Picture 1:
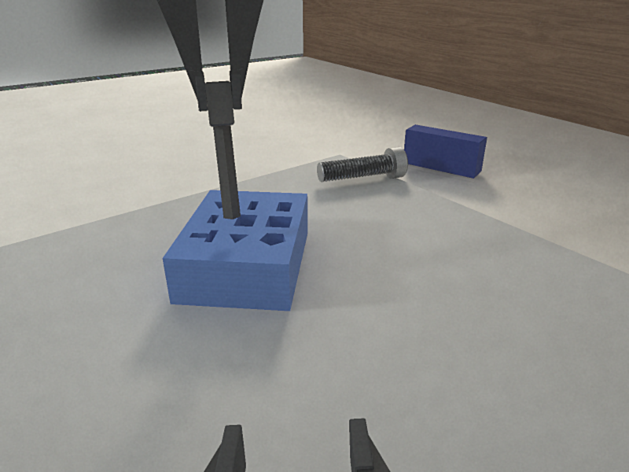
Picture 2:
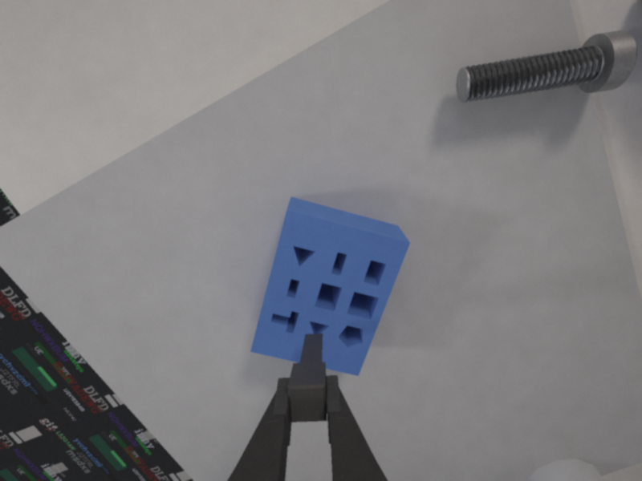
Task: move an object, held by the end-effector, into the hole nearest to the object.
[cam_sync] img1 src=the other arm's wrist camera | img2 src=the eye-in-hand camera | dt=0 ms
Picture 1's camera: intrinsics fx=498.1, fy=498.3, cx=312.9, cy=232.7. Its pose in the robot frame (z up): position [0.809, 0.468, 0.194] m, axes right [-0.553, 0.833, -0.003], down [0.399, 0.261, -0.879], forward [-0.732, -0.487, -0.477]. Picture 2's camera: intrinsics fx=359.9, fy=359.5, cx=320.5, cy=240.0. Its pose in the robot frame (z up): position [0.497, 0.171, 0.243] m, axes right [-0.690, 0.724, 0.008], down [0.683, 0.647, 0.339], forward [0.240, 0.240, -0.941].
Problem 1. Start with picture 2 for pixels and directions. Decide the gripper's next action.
Tilt the object's rear end 18° to the far side, pivoting on its leading end. Twist it 18° clockwise, as seen from its rear end. Move the object 2 mm right and 1 mm to the far side. Then push it straight in.
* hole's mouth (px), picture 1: (237, 237)
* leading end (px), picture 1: (232, 218)
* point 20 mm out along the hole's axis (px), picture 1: (235, 209)
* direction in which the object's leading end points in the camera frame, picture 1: [0.08, 0.98, 0.20]
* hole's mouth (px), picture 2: (318, 328)
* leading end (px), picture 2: (314, 338)
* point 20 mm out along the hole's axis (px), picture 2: (318, 346)
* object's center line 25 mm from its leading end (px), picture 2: (312, 352)
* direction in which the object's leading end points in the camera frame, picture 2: [0.01, -0.04, 1.00]
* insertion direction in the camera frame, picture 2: [-0.01, -0.34, 0.94]
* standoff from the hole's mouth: 14 mm
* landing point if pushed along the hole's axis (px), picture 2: (314, 326)
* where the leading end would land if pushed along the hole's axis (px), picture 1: (234, 236)
